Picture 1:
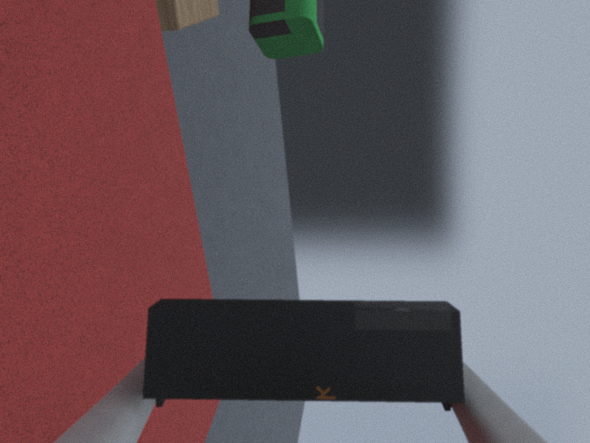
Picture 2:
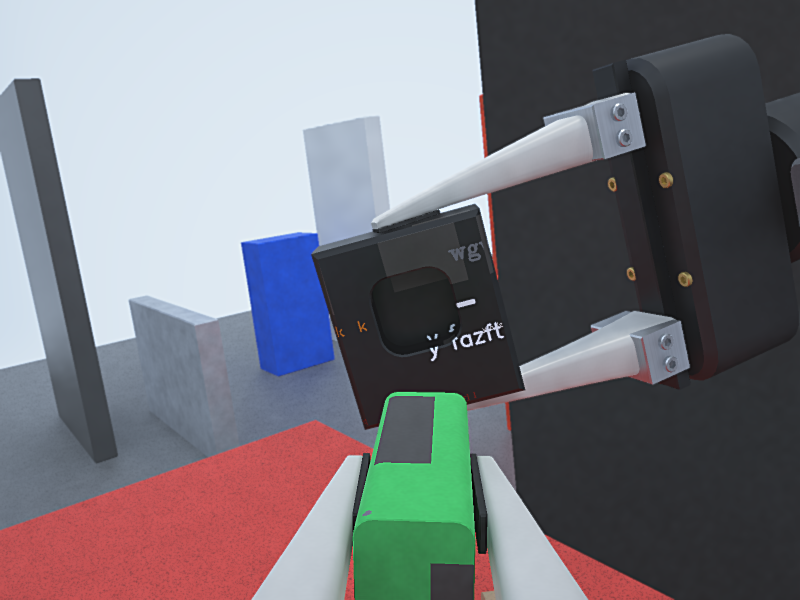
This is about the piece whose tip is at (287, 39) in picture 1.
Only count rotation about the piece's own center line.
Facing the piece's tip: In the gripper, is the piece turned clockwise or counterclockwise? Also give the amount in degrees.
0 degrees
